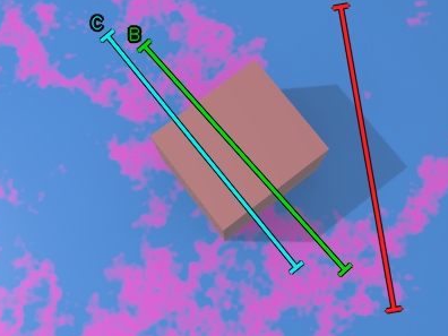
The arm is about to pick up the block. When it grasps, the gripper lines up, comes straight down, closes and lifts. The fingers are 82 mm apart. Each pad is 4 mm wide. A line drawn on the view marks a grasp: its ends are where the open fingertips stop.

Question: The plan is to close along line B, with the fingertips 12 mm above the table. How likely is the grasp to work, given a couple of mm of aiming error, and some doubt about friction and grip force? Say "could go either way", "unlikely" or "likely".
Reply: likely
